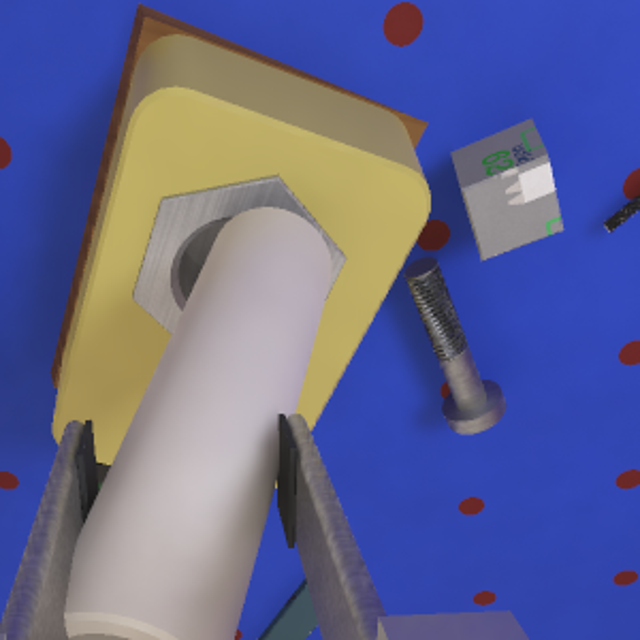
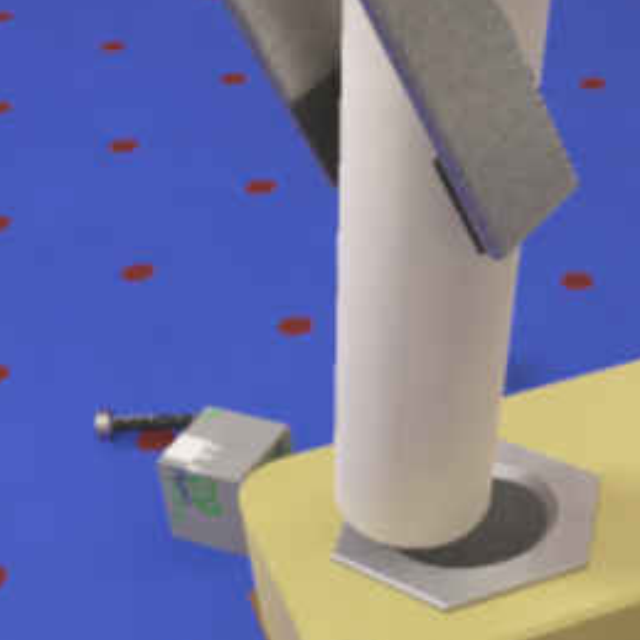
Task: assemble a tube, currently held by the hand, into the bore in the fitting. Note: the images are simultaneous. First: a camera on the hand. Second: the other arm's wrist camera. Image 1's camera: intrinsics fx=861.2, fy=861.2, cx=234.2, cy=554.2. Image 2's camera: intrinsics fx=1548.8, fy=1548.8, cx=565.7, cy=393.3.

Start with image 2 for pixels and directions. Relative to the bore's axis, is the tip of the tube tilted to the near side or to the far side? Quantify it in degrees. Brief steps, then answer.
If it were straight, the tube would be seen about 55° from end-on
It's seen about 43° from end-on
Its rear end leans 55 - 43 = 12° to the near side, so its tip points to the far side
Final answer: 12° to the far side
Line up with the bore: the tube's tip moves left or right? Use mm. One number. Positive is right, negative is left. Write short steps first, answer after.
Tip at x=412, y=488, bore at x=469, y=513
Gap along the axis ≈ 5.4 mm
Pushed straight in, it lands at x=415, y=511
Its miss has a component of 53.5 px left
Scale that way ≈ 5.28 px/mm
Offset = 53.5 / 5.28 = 10.1 mm
Final answer: 10.1
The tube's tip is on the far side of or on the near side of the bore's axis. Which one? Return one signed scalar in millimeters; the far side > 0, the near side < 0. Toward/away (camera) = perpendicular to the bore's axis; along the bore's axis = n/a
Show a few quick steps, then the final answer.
Image 2: tip at x=412, y=488, bore at x=469, y=513
Image 1: tip at x=271, y=266, bore at x=237, y=280
Let g be the gap along the axis, d the offset away from image 2's camera, and s the offset to the right in image 2
s ≈ -10.1 mm
In image 2 it looks 5.6 mm out along the axis: 0.81 g + 0.59 d + 0.01 s = 5.6
In image 1 it looks 8.3 mm across the axis (right is positive): 0.77 d - 0.64 s = 8.3
Solving: g = 5.3 mm, d = 2.4 mm
Final answer: 2.4
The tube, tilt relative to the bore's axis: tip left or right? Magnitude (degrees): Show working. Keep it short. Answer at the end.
Tip at x=412, y=488
50 mm back along its center line: x=427, y=284
If it were straight, that would be at x=384, y=251
The difference has a component of 39.5 px right
At about 5.94 px/mm, that's 39.5 / 5.94 = 6.6 mm
Its rear end leans asin(6.6 / 50) = 8° that way, so its tip points left
Final answer: 8° left
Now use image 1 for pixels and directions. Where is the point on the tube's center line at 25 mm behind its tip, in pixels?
x=250, y=324
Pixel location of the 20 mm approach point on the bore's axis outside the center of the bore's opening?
x=241, y=326
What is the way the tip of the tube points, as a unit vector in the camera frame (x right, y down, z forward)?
[0.21, -0.73, 0.65]
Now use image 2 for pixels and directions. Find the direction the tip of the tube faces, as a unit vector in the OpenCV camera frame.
[-0.11, 0.72, 0.68]
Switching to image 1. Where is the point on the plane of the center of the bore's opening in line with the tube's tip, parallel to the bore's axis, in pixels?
x=269, y=254
